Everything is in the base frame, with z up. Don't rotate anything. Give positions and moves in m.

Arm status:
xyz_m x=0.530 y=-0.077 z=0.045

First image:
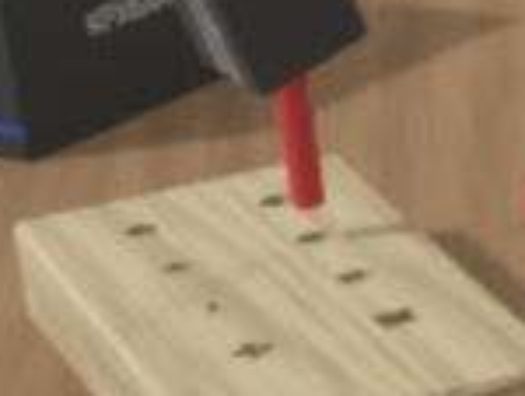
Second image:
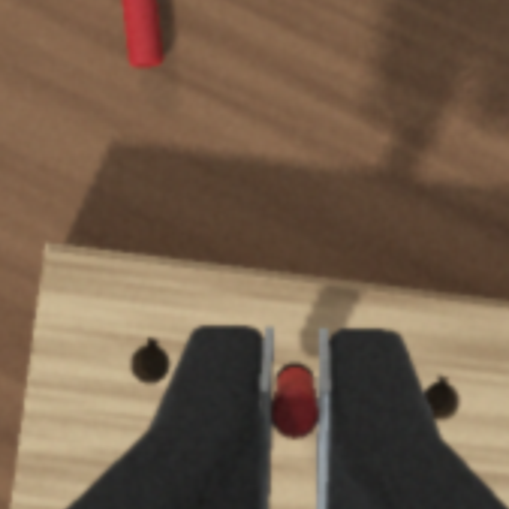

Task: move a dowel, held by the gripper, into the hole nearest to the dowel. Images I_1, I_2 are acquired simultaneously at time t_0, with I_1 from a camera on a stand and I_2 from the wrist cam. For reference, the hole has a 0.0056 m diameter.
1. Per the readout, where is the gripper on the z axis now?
0.045 m
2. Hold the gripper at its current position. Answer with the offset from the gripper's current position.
x=0.000 y=0.000 z=0.000
